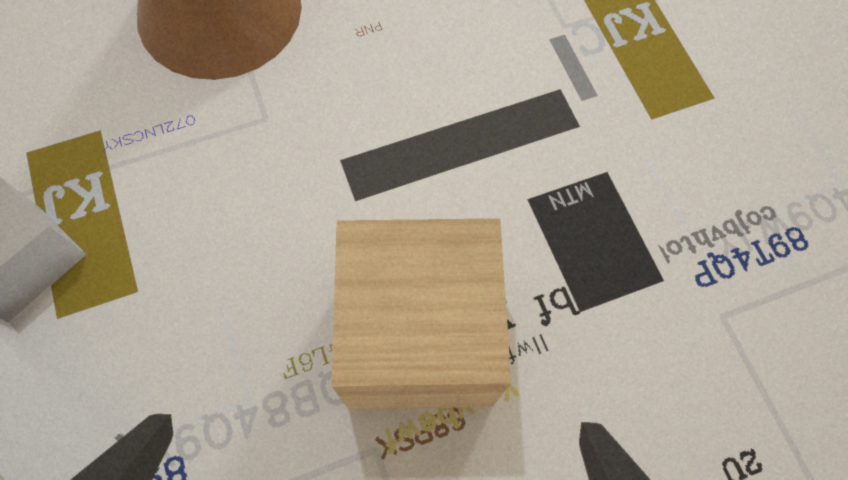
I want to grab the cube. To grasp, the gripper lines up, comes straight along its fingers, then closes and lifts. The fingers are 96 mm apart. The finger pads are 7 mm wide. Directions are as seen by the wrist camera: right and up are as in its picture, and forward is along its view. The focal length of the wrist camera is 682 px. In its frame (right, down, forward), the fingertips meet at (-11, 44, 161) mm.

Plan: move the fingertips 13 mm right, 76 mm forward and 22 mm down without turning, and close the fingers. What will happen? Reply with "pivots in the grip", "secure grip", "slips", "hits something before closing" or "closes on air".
closes on air

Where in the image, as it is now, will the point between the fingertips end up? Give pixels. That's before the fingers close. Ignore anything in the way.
(430, 432)

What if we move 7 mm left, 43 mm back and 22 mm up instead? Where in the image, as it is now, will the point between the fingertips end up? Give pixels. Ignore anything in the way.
(315, 370)
